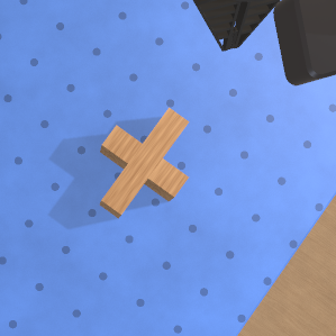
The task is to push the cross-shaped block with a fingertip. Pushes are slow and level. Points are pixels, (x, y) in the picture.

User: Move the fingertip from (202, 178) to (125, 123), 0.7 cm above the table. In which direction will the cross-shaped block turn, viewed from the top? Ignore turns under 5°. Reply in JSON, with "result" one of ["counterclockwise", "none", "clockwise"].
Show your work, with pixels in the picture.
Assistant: In the picture, it goes mostly left.
The center of mass is at (143, 164).
The push's line passes above the center of mass.
Pushing left, above the center of mass, turns it counterclockwise.
Answer: {"result": "counterclockwise"}
